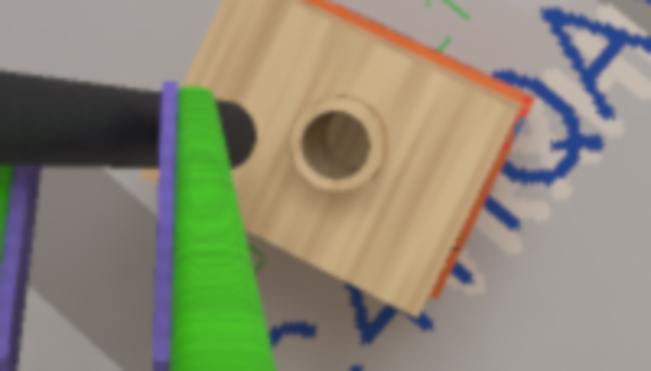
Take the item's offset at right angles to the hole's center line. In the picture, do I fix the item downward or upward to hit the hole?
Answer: Fix it downward in the picture.
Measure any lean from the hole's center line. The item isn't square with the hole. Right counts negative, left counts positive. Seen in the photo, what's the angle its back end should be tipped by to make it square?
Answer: -10°
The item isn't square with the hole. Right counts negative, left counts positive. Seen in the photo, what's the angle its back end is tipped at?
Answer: 10°
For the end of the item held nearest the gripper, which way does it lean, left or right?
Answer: left
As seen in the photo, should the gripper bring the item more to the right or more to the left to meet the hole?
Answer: It should bring it more to the right.
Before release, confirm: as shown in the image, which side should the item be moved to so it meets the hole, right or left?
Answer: Right
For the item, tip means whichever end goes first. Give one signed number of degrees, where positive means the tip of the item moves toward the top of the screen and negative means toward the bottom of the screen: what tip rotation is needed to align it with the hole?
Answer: 4
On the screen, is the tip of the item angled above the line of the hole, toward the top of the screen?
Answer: No
